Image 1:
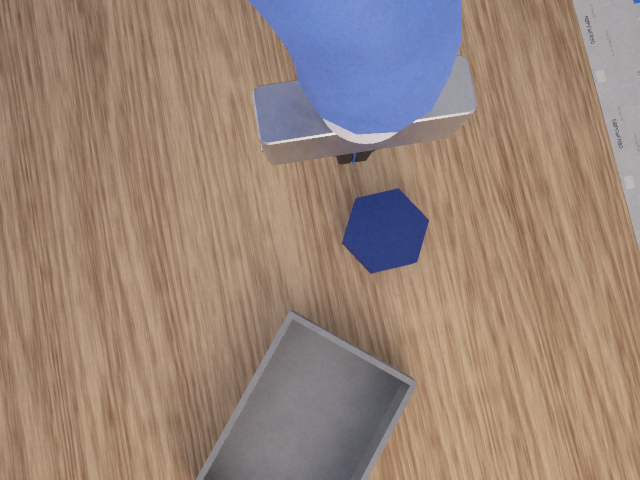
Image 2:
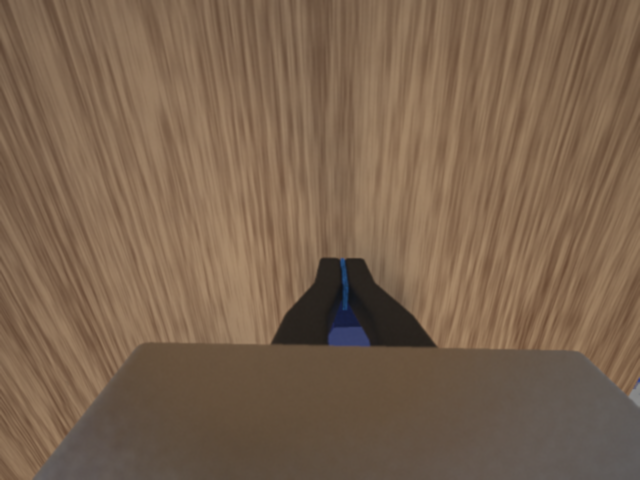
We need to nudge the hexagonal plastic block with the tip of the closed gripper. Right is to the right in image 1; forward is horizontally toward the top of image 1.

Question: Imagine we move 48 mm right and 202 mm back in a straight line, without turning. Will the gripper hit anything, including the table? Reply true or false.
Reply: true
